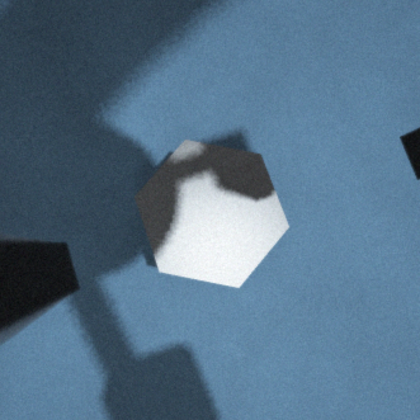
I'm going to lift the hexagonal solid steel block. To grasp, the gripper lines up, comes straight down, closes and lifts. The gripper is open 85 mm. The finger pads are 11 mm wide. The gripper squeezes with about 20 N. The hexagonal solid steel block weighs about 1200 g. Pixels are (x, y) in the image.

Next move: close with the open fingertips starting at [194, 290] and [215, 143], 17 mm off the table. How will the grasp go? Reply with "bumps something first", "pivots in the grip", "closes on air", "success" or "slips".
success
